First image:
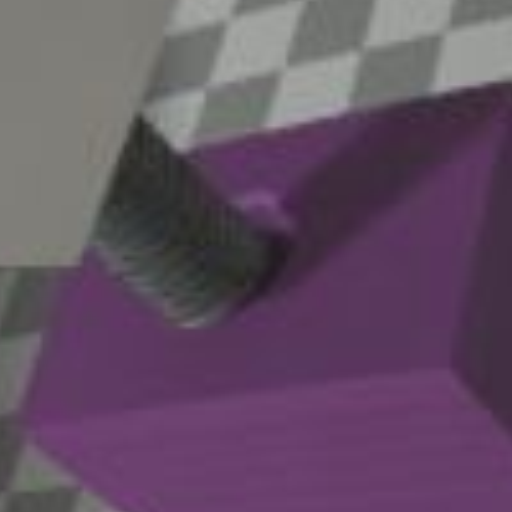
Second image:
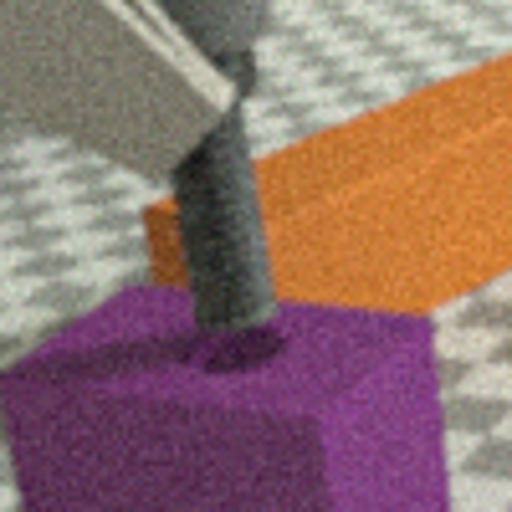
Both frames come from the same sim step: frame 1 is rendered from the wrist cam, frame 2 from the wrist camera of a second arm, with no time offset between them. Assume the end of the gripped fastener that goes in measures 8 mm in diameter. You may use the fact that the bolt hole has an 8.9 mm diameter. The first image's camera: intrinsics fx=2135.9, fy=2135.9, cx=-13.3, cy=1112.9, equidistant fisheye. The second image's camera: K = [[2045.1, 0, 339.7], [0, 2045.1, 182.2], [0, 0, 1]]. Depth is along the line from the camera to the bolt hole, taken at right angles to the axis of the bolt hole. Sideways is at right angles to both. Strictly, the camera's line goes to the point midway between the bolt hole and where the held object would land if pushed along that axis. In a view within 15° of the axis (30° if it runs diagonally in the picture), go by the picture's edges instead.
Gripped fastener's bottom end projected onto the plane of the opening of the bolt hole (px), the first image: (230, 292)
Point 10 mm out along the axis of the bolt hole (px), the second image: (216, 245)
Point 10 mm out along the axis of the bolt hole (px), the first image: (131, 165)
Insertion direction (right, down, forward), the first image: [0.65, 0.29, 0.70]
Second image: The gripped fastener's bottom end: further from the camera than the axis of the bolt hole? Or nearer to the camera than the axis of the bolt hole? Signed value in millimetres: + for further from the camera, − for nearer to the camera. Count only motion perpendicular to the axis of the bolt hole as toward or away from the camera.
3.0
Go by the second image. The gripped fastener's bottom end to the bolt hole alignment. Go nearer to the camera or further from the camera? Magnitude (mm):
3.0 mm nearer
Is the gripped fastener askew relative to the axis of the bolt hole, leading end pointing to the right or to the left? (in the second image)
Right
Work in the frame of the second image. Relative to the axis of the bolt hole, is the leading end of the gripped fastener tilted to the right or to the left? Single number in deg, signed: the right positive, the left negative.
2
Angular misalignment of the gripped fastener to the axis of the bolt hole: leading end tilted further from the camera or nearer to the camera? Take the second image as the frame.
Nearer
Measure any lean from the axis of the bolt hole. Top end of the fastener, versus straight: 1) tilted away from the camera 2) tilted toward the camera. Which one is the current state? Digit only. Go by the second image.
1
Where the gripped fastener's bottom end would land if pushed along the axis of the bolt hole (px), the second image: (239, 334)
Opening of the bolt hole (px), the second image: (231, 349)
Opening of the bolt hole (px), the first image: (229, 256)
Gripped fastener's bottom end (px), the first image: (213, 276)
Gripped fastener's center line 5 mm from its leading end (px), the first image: (167, 231)
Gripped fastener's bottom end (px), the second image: (236, 316)
